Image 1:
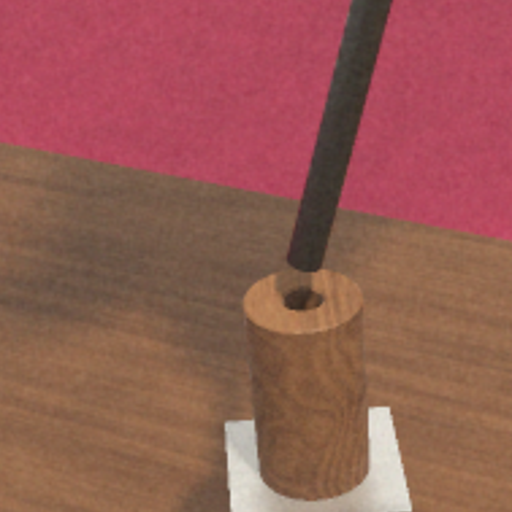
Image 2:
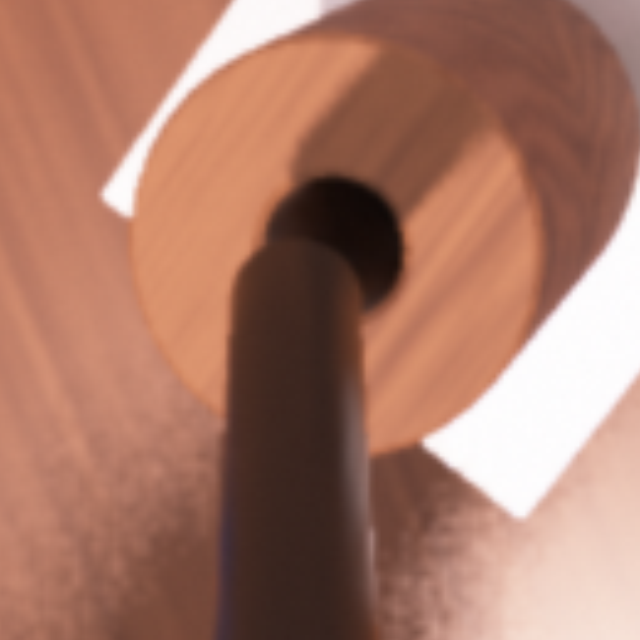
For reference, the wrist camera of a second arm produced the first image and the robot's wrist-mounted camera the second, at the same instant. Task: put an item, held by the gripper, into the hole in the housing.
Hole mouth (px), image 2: (331, 250)

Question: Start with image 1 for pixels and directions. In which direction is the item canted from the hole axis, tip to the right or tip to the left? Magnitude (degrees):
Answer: Left, 16 degrees

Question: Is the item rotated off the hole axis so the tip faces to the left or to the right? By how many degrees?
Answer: Left, 16 degrees
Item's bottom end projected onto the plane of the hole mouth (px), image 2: (330, 272)
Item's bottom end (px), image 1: (304, 262)
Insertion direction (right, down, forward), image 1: [0.02, 0.80, 0.59]
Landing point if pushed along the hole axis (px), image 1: (306, 300)
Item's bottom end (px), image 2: (295, 301)
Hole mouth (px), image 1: (302, 298)

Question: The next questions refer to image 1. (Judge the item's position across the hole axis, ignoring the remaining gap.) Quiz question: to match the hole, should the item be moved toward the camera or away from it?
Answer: Away from it

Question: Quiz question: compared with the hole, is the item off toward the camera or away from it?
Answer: Toward it
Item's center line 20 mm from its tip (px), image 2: (295, 456)
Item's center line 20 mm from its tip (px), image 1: (329, 165)
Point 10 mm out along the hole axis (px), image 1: (299, 251)
